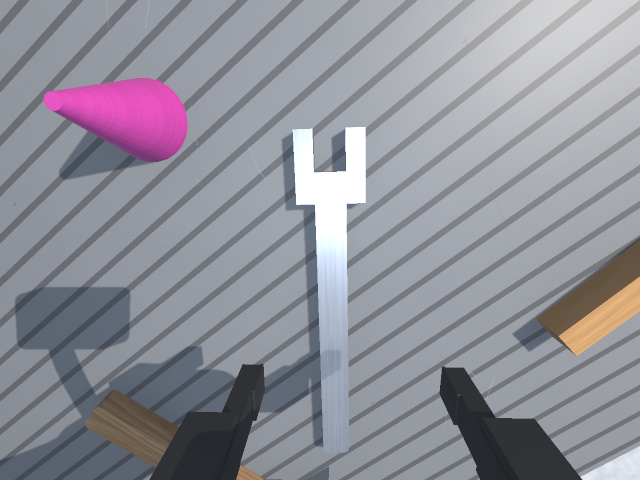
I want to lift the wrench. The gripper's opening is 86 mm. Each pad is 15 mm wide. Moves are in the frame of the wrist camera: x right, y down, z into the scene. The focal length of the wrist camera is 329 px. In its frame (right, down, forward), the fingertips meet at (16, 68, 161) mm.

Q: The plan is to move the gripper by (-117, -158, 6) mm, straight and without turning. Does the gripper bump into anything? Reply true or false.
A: true
